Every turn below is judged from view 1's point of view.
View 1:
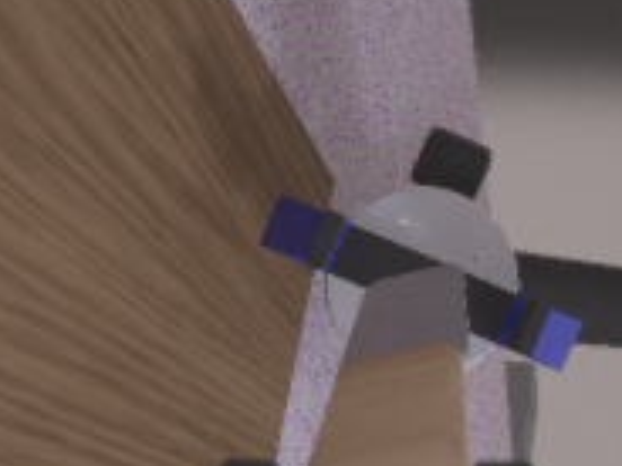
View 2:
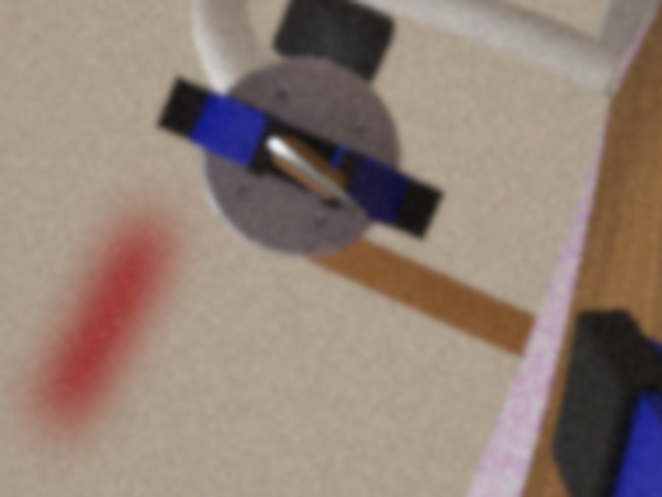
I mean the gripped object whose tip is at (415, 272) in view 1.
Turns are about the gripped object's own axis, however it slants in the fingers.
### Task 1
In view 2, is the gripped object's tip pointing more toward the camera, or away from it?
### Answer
toward

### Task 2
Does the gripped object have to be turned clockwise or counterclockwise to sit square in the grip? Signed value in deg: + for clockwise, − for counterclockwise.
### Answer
13

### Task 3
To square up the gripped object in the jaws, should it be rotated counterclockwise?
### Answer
no

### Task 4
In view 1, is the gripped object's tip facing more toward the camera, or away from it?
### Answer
away
